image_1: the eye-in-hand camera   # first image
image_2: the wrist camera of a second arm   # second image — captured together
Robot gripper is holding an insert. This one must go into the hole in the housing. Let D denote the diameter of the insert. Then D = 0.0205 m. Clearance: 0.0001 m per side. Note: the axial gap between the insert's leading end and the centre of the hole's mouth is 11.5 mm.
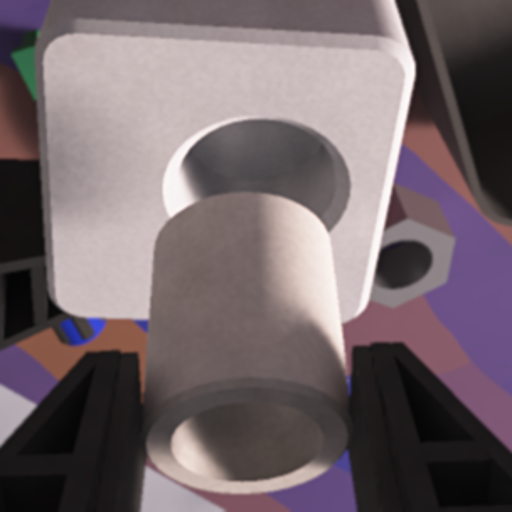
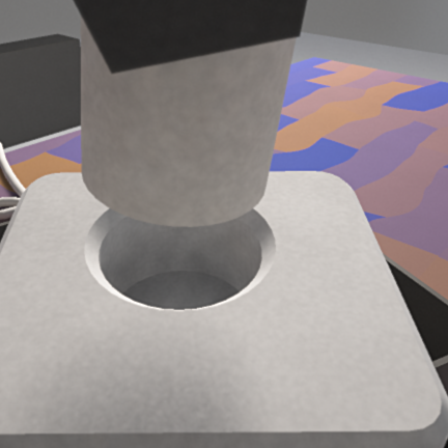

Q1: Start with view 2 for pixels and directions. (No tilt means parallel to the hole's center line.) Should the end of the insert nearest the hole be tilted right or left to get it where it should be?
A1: right
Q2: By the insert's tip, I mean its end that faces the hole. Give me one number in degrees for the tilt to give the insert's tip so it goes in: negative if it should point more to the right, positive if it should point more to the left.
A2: -5.9°
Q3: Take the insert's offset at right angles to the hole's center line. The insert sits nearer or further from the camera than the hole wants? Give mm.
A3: Nearer, 2 mm.
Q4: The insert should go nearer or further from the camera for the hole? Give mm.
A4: Further, 2 mm.
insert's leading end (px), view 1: [242, 253]
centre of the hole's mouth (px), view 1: [257, 191]
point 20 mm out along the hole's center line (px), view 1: [262, 313]
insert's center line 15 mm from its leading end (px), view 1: [245, 368]
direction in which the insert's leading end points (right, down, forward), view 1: [-0.04, -0.61, 0.79]
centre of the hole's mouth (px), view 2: [180, 240]
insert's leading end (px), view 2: [174, 171]
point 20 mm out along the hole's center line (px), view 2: [177, 93]
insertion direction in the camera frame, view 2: [0.00, 0.84, 0.54]
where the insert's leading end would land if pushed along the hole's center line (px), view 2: [176, 250]
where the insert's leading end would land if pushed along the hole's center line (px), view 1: [241, 188]
